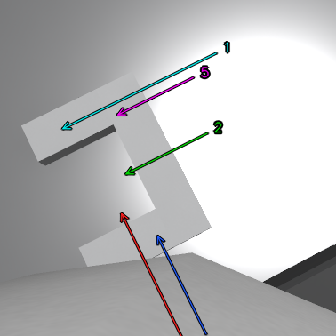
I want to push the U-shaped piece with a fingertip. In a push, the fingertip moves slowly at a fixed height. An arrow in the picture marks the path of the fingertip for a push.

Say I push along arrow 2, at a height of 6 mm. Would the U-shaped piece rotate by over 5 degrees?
No.
